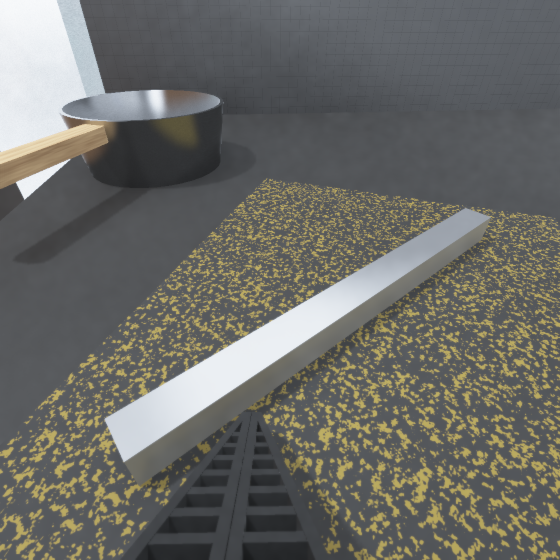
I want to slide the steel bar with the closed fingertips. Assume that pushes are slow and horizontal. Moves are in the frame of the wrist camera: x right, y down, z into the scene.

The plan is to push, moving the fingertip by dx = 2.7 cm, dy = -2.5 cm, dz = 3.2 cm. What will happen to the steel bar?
It slides along with almost no turn.
